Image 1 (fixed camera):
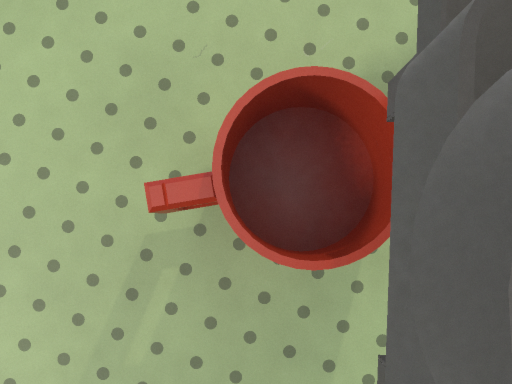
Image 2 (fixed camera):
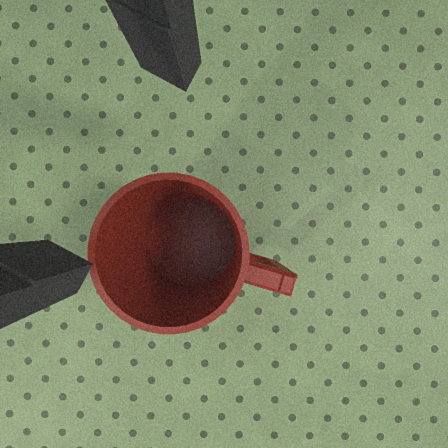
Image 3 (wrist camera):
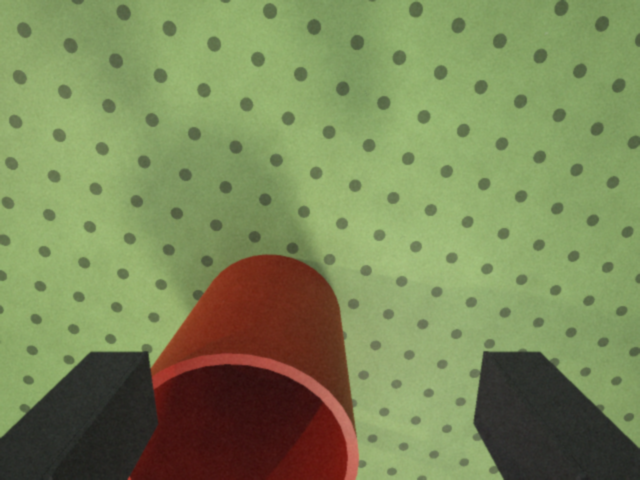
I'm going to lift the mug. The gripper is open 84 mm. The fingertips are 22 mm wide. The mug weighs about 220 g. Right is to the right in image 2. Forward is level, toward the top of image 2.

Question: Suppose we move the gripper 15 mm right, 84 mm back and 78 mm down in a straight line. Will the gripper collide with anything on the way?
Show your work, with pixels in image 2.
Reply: Path of the gripper's tip: [117, 165] to [180, 305]
Height above the table: 104 mm to 26 mm
After 18 mm, a finger hits the mug at [100, 282].
Answer: Yes
